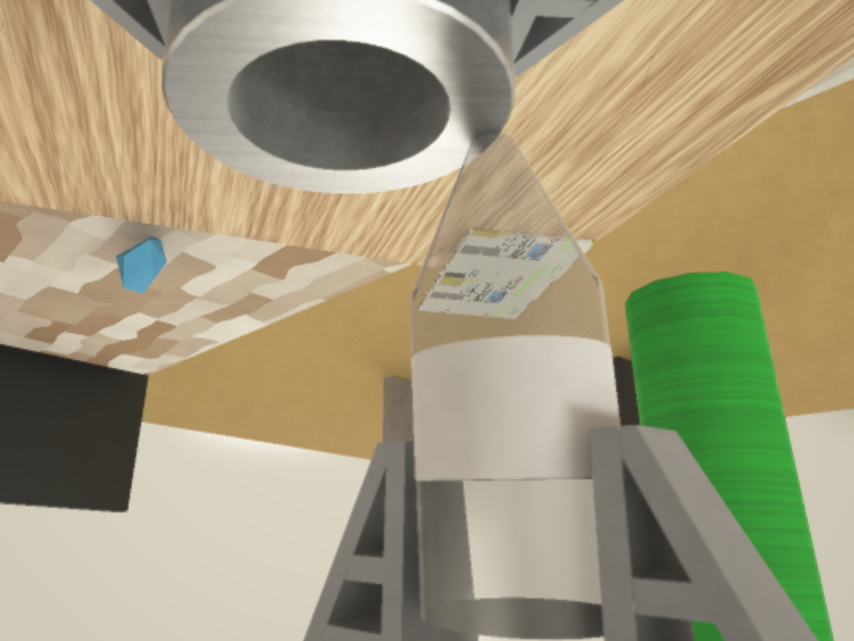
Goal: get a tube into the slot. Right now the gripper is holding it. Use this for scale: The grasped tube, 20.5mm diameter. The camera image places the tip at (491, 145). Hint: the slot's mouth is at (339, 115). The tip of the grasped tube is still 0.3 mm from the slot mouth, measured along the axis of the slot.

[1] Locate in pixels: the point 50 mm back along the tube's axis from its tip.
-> (527, 612)
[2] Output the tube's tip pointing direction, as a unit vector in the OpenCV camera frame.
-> [-0.01, -0.96, 0.27]
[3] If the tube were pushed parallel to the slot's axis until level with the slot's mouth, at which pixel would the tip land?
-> (491, 143)
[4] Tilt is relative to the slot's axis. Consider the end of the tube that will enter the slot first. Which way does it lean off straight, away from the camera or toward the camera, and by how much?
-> Toward the camera, 2°
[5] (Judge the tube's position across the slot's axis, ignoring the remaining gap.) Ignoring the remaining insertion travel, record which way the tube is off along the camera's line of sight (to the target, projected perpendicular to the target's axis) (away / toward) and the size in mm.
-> Away, 7 mm
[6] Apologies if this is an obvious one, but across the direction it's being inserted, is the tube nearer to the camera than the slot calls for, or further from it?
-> further
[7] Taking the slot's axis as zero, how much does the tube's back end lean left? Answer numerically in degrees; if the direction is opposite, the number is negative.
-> -2
